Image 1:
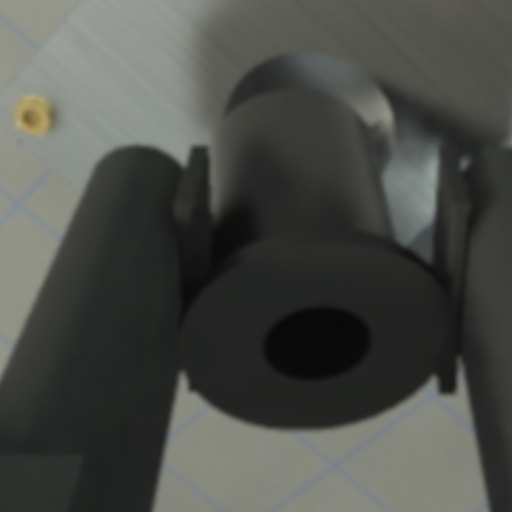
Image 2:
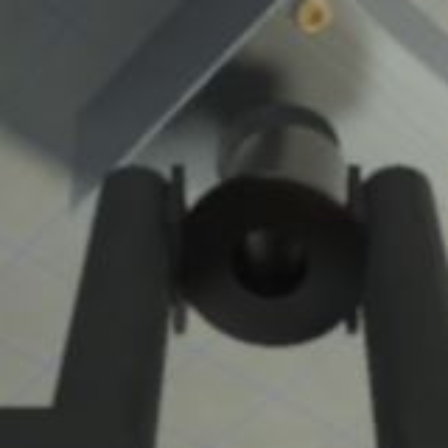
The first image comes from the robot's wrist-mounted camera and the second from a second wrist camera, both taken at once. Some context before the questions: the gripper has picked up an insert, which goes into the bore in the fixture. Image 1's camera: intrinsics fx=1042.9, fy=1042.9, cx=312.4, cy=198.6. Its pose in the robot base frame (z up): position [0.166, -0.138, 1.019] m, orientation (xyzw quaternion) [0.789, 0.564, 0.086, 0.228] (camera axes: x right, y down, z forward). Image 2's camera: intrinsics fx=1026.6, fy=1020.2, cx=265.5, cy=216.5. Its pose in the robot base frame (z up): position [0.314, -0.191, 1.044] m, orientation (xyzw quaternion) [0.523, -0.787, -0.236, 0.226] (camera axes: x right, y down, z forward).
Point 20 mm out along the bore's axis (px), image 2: [292, 227]
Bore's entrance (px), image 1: [307, 134]
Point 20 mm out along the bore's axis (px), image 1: [285, 205]
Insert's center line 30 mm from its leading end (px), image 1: [316, 338]
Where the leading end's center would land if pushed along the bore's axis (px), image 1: [299, 134]
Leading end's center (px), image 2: [289, 181]
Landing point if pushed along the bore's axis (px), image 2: [284, 157]
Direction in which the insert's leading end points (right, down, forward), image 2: [0.11, -0.42, 0.90]

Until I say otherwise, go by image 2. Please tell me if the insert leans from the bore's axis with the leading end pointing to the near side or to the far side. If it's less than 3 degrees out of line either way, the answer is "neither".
Far side

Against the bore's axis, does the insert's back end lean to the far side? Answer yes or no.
No

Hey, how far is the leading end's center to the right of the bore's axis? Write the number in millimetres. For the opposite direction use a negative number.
1

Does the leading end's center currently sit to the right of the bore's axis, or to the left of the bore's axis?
Right

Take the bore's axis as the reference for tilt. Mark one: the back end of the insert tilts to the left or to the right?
left

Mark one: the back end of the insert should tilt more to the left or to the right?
right
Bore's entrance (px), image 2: [277, 157]
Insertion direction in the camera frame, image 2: [-0.11, -0.61, 0.79]
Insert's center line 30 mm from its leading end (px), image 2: [270, 262]
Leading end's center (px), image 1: [290, 158]
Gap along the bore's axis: 8 mm
